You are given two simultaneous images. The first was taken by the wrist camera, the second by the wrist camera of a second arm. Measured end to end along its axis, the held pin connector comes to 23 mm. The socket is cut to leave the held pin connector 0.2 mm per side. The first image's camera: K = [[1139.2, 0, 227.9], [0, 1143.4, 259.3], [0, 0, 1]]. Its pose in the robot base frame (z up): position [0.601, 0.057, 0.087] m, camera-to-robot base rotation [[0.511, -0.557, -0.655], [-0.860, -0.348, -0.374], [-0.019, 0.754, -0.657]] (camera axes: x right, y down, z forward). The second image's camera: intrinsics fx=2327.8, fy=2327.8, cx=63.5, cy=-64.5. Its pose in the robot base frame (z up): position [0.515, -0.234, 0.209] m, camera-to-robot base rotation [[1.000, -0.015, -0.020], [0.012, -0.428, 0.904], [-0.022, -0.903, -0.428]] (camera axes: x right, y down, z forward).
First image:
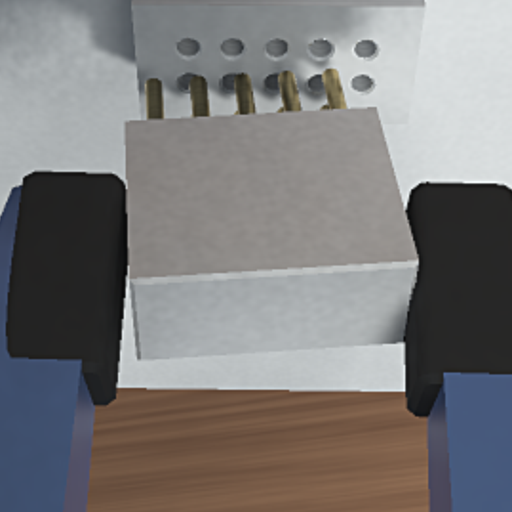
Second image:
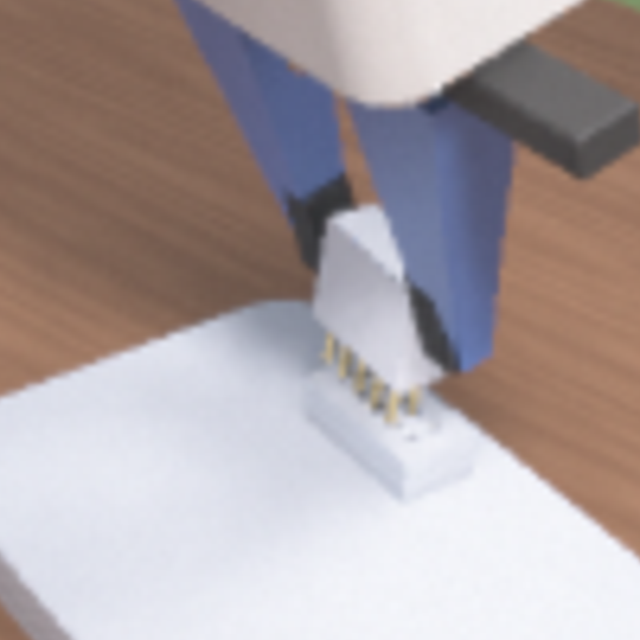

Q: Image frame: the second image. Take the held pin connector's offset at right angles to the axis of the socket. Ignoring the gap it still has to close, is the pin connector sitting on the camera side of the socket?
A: No
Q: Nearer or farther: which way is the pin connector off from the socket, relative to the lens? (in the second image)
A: Farther
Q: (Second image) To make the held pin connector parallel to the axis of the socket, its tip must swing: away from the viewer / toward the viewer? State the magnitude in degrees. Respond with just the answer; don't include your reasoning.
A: Toward, 2.4°
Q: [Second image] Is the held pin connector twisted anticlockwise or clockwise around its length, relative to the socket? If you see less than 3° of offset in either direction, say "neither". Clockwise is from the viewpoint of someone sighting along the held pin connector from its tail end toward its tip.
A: neither
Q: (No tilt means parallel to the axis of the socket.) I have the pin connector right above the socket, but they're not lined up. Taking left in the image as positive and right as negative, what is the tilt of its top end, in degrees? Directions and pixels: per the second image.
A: -6.3°
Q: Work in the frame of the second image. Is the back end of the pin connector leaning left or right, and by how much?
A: Right, 6.3°
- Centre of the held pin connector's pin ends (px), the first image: (242, 98)
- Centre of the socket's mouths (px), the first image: (276, 67)
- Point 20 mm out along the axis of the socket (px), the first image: (278, 255)
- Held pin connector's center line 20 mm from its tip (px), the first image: (268, 279)
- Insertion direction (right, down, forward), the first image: [0.02, -0.75, 0.66]
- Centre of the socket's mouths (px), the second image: (389, 404)
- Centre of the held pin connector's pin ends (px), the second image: (368, 386)
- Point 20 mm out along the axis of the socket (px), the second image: (395, 280)
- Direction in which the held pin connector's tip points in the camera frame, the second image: [-0.08, 0.87, 0.48]
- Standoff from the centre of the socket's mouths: 2.0 mm
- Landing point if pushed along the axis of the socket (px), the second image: (368, 398)
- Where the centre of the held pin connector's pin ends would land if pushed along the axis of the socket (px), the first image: (242, 81)
